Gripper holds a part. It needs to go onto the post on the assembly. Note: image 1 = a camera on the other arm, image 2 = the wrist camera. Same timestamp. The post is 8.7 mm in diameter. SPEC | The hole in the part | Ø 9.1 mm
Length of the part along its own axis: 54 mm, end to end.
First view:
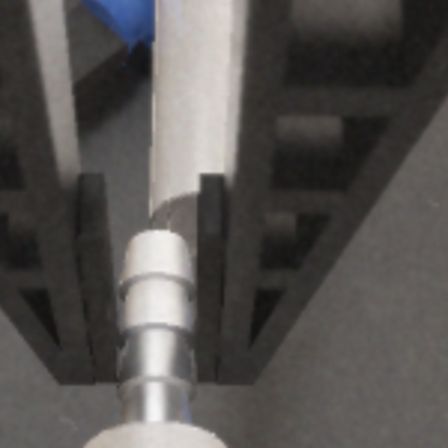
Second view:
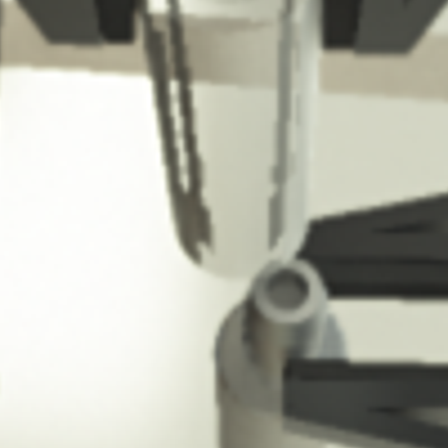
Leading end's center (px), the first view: [204, 227]
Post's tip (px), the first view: [157, 247]
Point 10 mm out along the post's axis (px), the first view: [158, 174]
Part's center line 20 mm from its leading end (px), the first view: [205, 93]
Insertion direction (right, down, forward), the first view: [0.00, 0.93, -0.37]
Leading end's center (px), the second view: [239, 215]
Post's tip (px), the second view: [287, 290]
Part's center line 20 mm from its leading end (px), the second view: [236, 136]
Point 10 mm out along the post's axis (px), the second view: [290, 259]
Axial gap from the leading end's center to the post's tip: 6.1 mm
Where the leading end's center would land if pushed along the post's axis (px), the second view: [239, 235]
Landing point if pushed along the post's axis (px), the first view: [205, 271]
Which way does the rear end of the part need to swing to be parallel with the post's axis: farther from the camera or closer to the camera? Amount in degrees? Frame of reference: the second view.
1 degree closer
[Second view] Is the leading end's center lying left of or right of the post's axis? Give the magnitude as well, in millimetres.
5.0 mm left
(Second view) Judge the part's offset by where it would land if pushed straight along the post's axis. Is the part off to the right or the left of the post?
It's off to the left.
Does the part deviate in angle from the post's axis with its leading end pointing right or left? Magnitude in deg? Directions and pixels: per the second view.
1 degree right
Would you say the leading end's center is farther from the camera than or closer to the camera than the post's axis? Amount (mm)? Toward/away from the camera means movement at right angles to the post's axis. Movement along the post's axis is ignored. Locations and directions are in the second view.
5.4 mm farther
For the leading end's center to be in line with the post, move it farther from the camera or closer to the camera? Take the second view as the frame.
Closer
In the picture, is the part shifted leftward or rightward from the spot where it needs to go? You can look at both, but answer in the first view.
It's shifted rightward.
